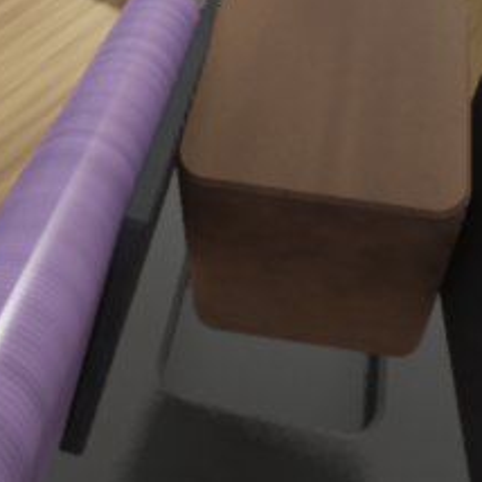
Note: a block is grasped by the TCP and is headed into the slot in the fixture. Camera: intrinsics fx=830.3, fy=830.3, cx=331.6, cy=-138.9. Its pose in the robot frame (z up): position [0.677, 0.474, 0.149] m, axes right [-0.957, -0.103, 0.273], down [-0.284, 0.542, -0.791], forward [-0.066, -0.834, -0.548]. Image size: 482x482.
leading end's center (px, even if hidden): (319, 228)
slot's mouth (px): (284, 302)
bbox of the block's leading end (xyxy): [192, 123, 426, 357]
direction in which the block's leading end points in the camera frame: [-0.06, 0.76, 0.65]
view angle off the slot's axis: 29°
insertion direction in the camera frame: [-0.20, 0.81, 0.55]
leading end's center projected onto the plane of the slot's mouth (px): (295, 302)
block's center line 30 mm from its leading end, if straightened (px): (368, 81)
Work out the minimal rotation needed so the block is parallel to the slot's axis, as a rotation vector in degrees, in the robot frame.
[7, -7, -1]
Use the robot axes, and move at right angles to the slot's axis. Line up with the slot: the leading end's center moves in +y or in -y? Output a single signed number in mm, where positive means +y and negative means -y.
0
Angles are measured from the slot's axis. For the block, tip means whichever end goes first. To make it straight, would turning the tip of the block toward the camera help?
Yes
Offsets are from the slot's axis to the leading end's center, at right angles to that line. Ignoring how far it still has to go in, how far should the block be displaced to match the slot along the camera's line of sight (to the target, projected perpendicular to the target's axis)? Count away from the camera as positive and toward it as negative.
-1 mm
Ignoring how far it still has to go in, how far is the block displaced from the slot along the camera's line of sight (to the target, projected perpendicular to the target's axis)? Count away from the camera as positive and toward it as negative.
+1 mm
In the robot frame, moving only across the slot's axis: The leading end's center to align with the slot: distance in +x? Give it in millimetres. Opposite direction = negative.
2
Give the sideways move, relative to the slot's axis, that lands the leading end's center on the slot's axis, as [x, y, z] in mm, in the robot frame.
[1.7, 0.4, -0.1]
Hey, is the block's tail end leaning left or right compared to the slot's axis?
left
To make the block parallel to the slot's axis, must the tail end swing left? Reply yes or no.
no
